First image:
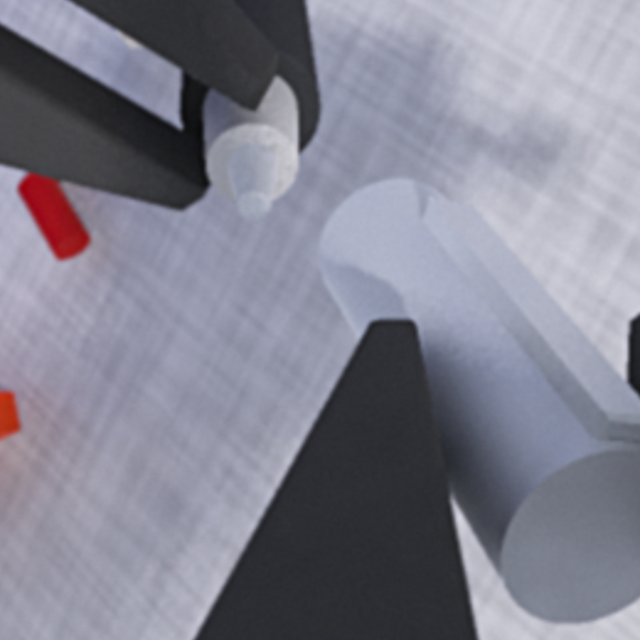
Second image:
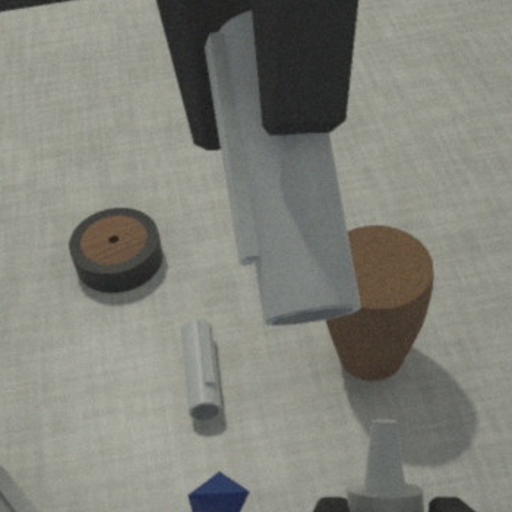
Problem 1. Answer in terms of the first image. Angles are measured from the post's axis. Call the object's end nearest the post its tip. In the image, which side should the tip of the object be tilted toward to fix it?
Right
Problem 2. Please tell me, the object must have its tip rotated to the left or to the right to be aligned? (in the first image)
To the right.
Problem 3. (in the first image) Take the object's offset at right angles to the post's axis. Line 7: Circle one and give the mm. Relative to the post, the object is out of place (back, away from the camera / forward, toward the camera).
Forward, toward the camera, 2 mm
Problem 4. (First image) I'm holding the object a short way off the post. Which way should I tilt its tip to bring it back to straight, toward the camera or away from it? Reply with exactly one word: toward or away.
toward
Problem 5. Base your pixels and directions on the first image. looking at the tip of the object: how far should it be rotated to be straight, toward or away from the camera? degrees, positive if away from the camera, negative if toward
-2°
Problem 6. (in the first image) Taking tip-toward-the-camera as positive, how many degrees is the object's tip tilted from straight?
-2 degrees
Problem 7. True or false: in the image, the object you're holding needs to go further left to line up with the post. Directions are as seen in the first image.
True
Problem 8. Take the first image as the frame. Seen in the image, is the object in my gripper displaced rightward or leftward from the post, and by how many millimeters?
Rightward, 15 mm
